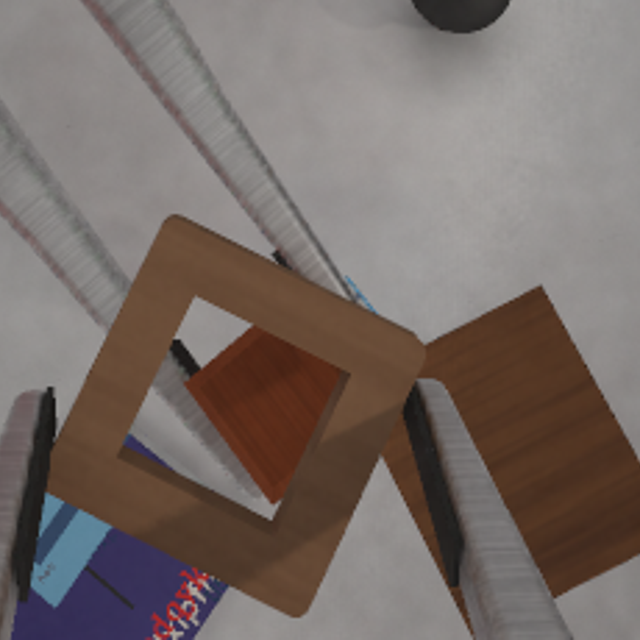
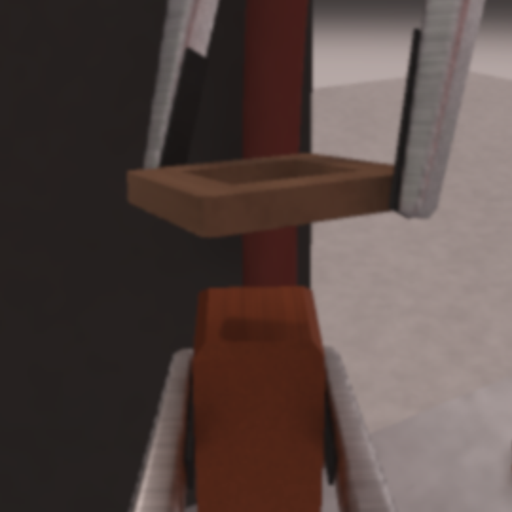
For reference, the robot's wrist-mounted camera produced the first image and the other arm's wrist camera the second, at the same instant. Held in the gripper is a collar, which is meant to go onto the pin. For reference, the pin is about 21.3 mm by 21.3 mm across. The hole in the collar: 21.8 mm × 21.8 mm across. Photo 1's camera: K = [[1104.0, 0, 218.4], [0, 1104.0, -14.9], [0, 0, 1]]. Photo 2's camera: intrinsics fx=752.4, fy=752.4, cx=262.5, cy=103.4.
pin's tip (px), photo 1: (280, 398)
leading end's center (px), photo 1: (233, 403)
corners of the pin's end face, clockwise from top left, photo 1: (199, 387), (288, 312), (364, 409), (272, 488)
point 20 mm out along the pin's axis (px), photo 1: (263, 415)
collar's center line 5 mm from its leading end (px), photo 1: (234, 414)
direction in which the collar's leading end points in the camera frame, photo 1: [-0.02, 0.09, 1.00]
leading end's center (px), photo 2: (269, 204)
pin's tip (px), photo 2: (257, 312)
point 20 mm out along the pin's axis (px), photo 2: (257, 205)
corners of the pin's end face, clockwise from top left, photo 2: (208, 288), (303, 286), (312, 340), (205, 342)
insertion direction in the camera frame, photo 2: [0.00, 0.96, 0.27]
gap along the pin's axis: 0.0218 m
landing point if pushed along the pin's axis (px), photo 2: (269, 323)
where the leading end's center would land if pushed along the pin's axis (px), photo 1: (255, 386)
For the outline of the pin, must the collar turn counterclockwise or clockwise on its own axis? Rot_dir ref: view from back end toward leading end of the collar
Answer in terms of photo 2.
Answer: clockwise
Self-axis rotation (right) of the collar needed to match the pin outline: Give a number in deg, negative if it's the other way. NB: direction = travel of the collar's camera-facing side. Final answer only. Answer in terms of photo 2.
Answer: -24.2
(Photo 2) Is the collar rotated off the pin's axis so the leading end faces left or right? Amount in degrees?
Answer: 2.7° right
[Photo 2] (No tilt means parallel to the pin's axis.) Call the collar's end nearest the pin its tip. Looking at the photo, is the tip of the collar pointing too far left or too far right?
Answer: It's pointing too far right.
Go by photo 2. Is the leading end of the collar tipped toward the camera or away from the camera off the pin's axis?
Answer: toward
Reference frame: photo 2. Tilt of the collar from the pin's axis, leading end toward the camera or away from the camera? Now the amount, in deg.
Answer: 13.8° toward
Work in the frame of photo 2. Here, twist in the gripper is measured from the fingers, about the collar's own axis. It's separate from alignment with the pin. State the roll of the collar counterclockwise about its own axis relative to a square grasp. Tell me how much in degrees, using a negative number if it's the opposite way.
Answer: -27.8
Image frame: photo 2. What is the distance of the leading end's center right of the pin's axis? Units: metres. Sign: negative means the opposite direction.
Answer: +0.0020
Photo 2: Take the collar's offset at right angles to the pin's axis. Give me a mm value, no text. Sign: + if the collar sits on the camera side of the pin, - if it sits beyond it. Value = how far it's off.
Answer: 3.6
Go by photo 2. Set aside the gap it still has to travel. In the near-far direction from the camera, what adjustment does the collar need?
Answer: Move it farther from the camera.
